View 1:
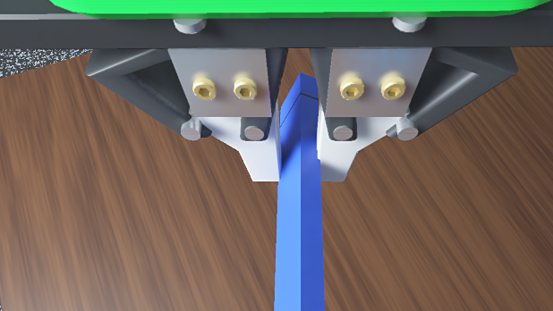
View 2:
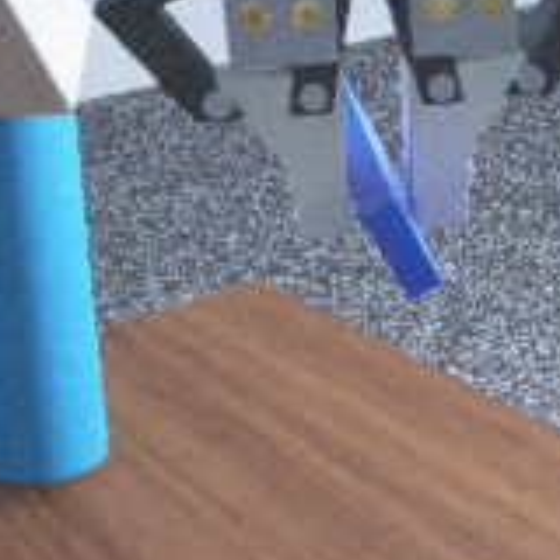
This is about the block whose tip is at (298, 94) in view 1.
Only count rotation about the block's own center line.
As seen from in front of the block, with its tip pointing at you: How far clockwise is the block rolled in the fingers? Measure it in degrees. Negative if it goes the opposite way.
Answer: -25

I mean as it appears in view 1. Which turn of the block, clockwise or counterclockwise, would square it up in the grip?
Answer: counterclockwise

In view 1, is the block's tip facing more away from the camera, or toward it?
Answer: away

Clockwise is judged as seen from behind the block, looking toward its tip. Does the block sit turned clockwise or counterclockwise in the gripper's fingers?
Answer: clockwise

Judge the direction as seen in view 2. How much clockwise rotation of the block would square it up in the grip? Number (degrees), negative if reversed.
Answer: 25
